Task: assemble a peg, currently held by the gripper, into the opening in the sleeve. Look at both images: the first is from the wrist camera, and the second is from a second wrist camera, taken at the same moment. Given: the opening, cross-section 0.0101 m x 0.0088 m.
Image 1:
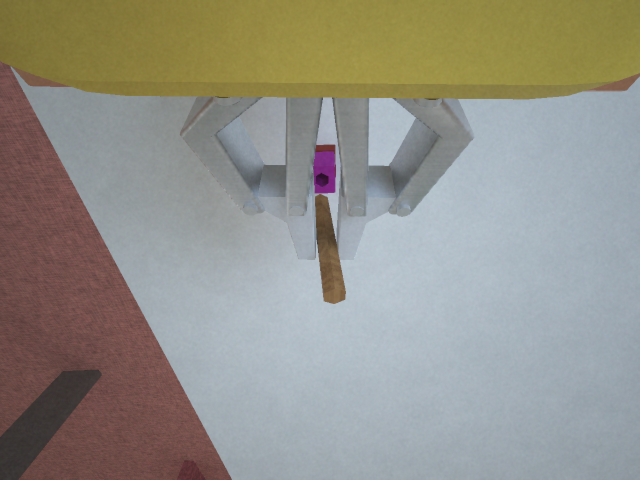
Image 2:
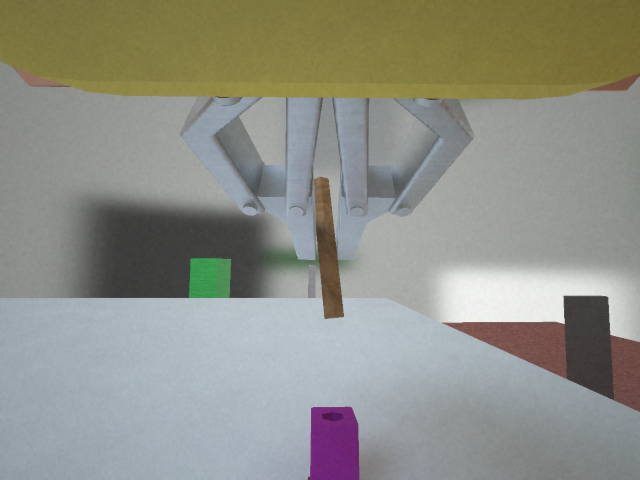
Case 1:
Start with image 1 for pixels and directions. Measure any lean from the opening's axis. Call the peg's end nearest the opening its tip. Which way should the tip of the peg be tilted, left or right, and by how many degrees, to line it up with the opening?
Right, 6 degrees
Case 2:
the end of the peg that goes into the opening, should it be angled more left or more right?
right
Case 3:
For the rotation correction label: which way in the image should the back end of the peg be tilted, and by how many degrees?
Left, 6°
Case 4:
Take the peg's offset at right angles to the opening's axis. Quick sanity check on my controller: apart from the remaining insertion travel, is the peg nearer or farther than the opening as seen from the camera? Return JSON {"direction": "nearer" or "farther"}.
{"direction": "nearer"}
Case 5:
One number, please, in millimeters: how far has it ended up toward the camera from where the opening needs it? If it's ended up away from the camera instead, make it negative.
+5.9 mm
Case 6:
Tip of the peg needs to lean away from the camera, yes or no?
Yes
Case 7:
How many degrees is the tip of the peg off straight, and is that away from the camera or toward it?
4°, toward the camera
